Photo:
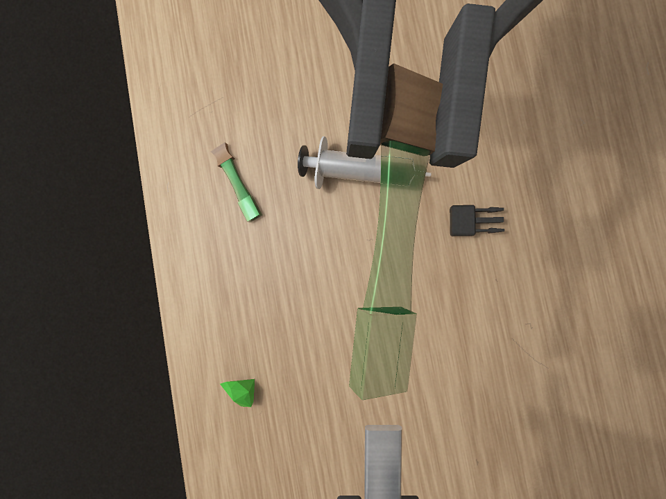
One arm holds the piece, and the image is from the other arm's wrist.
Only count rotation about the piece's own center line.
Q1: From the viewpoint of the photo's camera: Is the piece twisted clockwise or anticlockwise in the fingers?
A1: Anticlockwise
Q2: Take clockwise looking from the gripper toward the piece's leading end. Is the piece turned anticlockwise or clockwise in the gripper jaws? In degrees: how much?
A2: 27 deg anticlockwise
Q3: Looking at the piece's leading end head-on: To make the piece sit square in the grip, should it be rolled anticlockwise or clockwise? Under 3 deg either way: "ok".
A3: Anticlockwise
